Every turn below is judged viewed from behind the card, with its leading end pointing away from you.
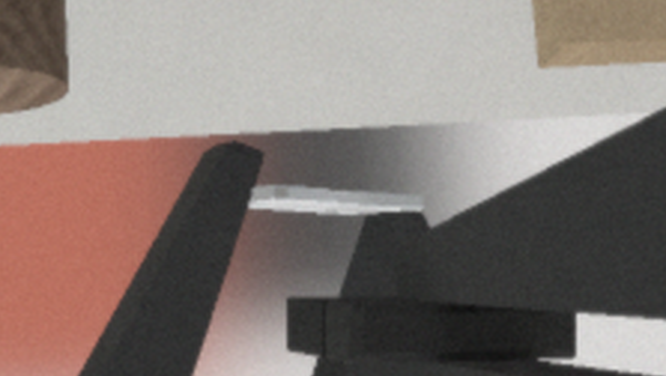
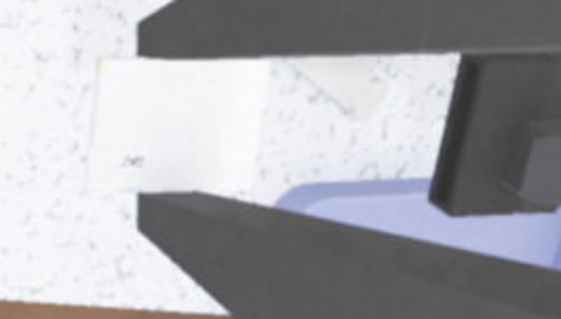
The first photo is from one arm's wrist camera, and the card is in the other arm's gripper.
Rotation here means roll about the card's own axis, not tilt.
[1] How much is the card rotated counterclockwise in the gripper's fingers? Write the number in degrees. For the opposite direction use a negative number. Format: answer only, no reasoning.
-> -16

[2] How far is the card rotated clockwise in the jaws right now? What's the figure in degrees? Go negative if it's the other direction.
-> +16
